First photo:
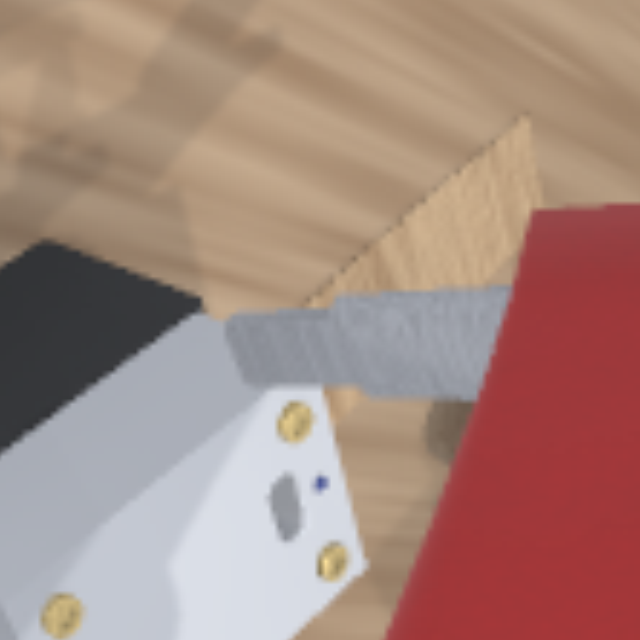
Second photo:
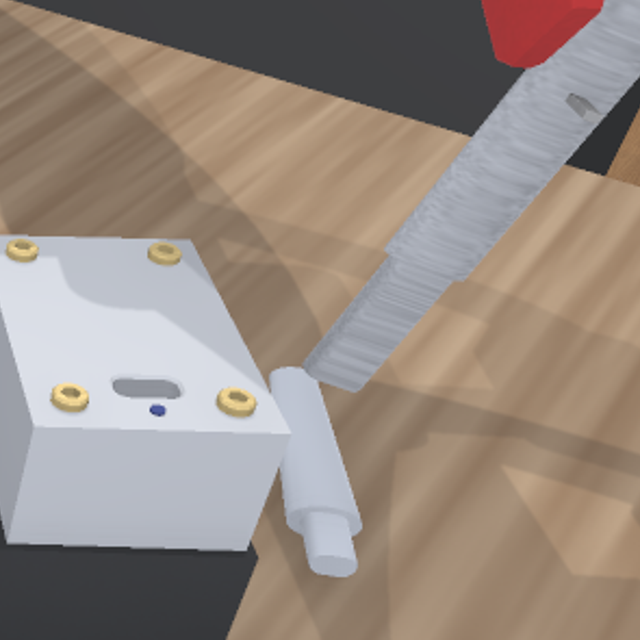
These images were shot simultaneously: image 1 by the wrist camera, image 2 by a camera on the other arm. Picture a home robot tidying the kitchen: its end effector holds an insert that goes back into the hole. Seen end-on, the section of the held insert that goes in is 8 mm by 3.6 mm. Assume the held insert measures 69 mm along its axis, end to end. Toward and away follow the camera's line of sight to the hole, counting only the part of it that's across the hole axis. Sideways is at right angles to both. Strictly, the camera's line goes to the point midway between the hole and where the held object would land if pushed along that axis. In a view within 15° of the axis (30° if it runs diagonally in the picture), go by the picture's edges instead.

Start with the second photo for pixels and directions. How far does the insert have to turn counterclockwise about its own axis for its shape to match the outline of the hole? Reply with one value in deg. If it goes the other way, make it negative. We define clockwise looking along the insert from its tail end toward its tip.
+4
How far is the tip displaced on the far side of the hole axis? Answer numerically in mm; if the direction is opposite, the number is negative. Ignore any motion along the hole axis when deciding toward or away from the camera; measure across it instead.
+11.5
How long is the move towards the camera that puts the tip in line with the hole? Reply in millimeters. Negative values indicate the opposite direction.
+11.5
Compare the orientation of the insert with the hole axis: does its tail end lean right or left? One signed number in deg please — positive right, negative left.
+16
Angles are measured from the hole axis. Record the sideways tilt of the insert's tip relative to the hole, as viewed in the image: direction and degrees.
Left, 16°
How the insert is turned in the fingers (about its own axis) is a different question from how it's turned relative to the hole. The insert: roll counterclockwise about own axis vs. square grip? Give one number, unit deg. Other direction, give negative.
-1
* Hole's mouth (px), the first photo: (289, 509)
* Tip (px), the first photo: (244, 348)
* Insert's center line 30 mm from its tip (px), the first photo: (434, 345)
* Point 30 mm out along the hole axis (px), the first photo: (489, 598)
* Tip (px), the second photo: (329, 378)
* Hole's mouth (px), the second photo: (147, 386)
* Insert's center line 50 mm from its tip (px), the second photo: (614, 33)
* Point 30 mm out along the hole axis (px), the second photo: (206, 184)
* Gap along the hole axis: 1.3 mm
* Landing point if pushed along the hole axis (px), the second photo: (326, 386)
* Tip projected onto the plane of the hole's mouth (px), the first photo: (236, 345)
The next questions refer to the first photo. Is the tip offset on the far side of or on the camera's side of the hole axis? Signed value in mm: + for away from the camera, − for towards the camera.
-18.8
